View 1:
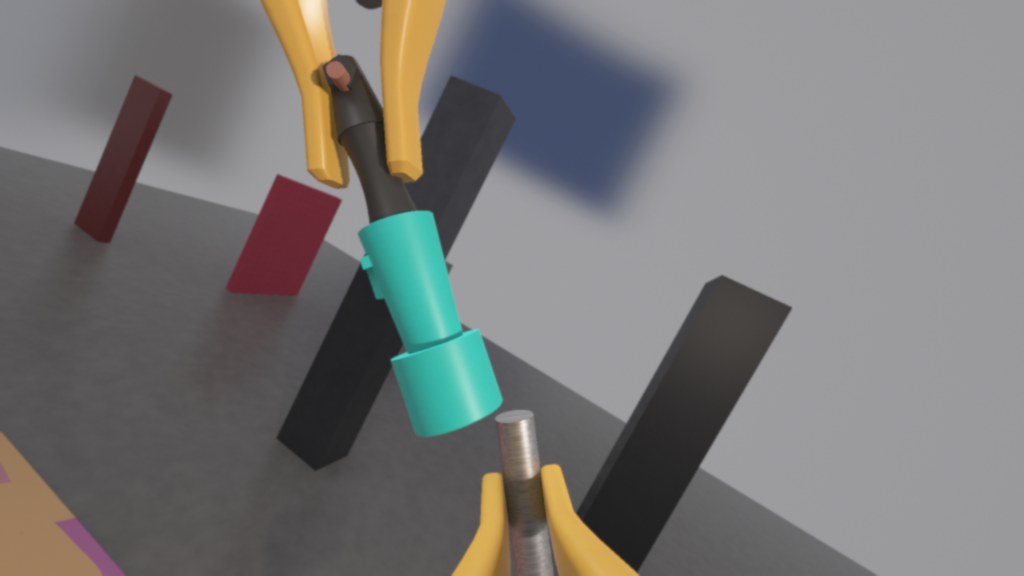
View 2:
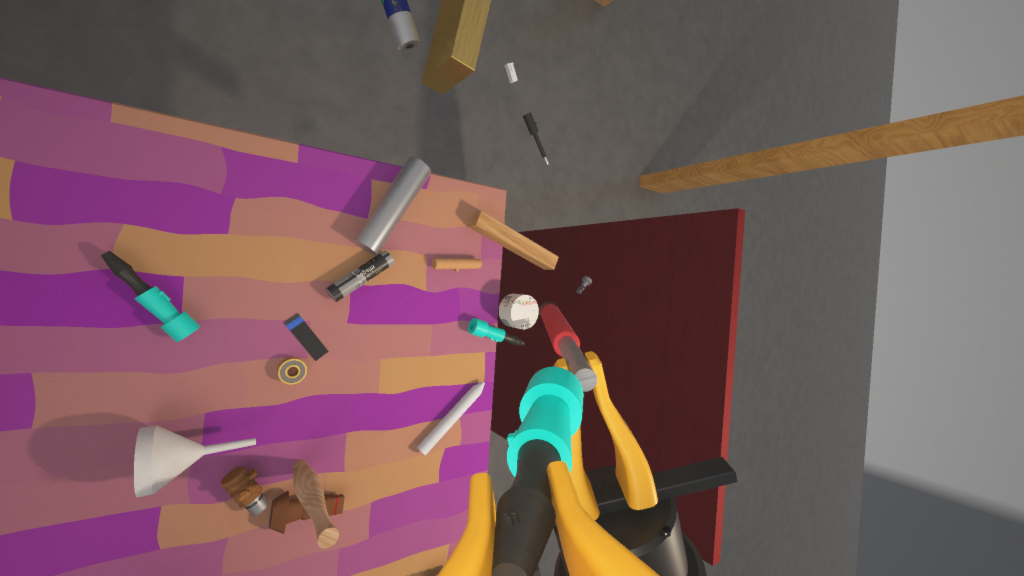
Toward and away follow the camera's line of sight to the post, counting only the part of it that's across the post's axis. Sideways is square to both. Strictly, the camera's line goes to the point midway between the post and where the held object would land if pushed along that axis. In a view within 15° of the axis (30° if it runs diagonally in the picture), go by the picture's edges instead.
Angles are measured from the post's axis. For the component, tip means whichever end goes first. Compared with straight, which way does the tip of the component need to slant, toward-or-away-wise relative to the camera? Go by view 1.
Away from the camera
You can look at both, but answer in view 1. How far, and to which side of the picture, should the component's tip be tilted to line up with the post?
11° to the left
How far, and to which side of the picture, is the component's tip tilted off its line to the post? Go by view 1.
11° to the right
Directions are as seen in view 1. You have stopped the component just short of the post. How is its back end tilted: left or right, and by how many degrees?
Left, 11°
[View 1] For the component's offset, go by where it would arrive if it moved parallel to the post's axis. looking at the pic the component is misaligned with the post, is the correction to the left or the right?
to the right
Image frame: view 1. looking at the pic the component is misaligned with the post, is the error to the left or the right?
to the left
